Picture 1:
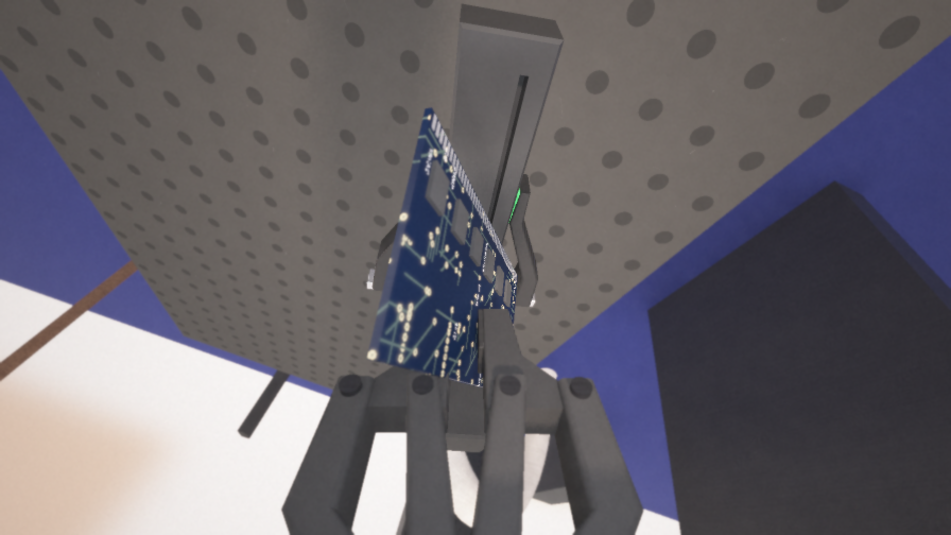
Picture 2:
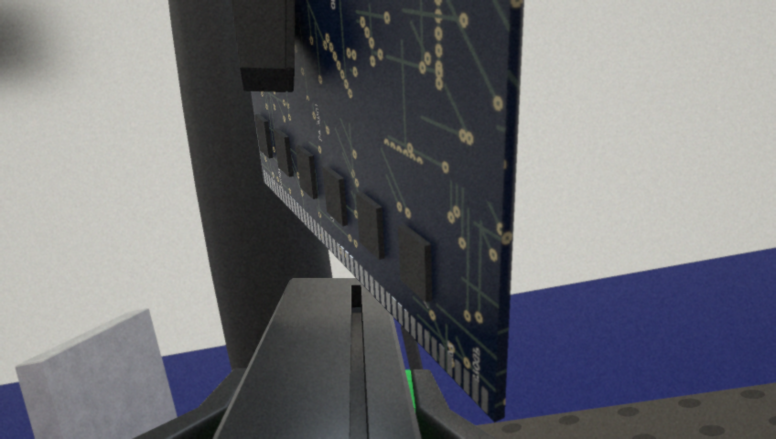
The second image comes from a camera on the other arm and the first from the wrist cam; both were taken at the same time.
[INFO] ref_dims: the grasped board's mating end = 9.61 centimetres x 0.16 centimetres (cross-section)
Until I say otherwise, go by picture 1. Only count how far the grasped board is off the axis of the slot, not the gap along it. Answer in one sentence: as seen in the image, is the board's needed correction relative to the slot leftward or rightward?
Its needed correction is rightward.

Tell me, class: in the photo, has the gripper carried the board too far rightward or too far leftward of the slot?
It has carried it too far leftward.

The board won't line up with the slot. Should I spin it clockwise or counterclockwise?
Spin it 24° clockwise.

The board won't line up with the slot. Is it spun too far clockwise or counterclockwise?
It's spun 24° too far counterclockwise.

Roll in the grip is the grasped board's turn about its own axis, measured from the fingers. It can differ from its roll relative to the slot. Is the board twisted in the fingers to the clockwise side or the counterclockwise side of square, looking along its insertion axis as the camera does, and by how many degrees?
the counterclockwise side, 18 degrees

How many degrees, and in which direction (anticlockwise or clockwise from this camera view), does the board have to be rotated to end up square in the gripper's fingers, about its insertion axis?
18°, clockwise

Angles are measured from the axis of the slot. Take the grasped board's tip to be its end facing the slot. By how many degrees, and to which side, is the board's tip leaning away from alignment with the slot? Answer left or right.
8 degrees, right

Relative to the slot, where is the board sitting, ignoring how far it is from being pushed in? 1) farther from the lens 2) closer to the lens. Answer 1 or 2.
2

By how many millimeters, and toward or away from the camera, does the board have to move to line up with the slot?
8 mm away from the camera.

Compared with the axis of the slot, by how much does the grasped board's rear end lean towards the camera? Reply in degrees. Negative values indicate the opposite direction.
-17

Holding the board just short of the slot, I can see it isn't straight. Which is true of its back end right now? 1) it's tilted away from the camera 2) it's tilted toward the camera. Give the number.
1

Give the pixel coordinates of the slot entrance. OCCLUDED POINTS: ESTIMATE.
(491, 213)

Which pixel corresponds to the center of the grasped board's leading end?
(488, 223)

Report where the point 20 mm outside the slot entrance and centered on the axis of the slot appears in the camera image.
(492, 253)

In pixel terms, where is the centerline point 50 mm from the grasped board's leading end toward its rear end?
(469, 382)

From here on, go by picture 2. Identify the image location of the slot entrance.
(357, 345)

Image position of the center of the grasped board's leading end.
(343, 260)

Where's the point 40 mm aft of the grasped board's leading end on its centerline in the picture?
(324, 43)

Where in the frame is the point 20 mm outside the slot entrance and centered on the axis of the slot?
(357, 234)

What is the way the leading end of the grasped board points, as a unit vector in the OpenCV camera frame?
[0.05, 0.90, 0.43]

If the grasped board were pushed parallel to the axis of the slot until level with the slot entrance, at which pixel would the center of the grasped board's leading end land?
(343, 332)

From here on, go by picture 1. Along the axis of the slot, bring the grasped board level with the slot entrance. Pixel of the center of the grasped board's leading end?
(488, 196)
